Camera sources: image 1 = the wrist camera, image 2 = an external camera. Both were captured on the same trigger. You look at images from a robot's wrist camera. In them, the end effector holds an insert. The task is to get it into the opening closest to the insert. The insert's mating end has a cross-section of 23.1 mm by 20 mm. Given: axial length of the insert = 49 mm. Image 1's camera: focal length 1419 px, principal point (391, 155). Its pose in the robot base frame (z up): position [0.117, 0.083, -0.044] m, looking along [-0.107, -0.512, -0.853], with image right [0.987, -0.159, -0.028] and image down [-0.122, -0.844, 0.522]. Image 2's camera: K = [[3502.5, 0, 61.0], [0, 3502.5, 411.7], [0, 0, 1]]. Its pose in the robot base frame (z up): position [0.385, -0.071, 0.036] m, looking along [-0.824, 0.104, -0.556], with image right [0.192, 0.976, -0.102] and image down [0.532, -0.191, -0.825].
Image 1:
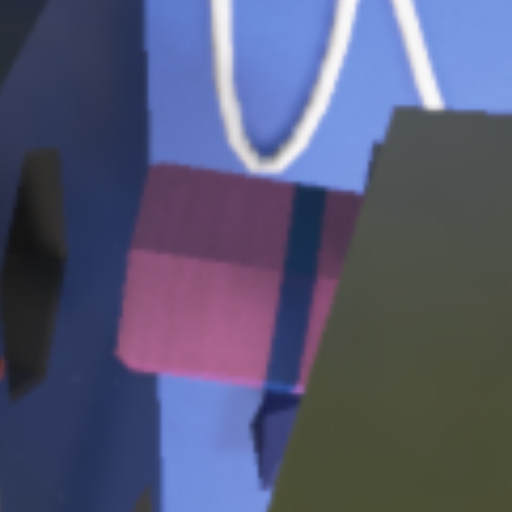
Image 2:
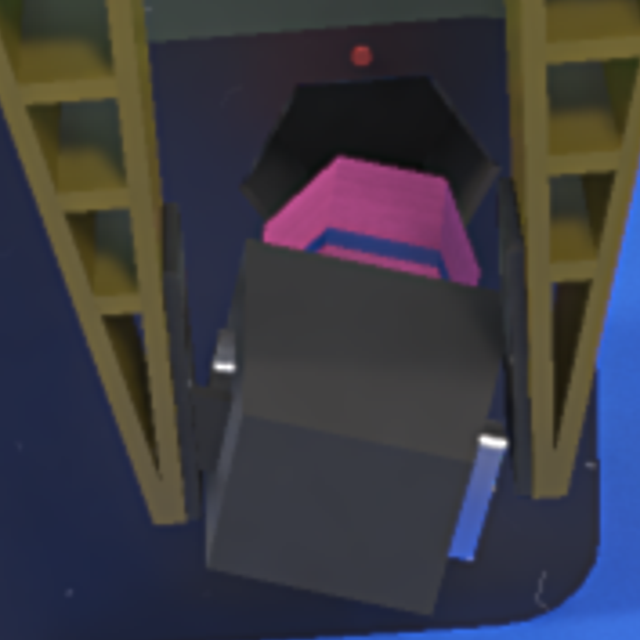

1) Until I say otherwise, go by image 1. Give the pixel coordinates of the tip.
(137, 266)
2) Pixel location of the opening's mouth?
(36, 270)
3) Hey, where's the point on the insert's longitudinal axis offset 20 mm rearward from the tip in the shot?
(330, 295)
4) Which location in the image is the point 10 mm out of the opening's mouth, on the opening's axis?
(135, 276)
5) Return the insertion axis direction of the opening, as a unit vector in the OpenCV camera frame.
[-1.00, -0.06, -0.01]
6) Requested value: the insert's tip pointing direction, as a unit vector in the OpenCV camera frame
[-0.98, -0.16, -0.08]
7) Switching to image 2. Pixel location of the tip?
(373, 241)
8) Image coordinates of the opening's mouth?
(369, 178)
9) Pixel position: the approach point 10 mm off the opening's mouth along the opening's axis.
(374, 226)
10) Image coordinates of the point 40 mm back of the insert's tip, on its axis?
(345, 463)
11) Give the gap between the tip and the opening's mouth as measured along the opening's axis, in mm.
10 mm
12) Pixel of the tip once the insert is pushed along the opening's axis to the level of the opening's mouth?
(368, 194)
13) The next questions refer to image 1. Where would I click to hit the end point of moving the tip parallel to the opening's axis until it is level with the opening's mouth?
(41, 260)
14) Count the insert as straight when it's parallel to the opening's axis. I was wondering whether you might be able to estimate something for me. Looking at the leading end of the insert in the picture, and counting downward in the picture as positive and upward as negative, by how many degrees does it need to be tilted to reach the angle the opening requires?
+5°
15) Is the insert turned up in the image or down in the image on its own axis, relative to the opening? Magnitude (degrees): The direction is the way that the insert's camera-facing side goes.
Up, 15 deg
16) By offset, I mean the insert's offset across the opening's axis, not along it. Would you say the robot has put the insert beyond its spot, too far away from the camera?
Yes
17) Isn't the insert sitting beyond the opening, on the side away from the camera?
Yes
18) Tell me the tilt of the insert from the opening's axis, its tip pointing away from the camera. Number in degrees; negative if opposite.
-5
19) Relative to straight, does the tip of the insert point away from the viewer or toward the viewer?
toward
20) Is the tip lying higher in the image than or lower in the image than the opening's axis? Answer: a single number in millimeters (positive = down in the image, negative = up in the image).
-1
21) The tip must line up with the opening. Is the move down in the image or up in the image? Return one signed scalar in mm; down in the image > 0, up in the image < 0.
1
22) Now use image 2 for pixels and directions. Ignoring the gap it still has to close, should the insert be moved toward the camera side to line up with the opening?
Yes
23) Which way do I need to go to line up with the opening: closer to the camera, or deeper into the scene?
Closer to the camera.
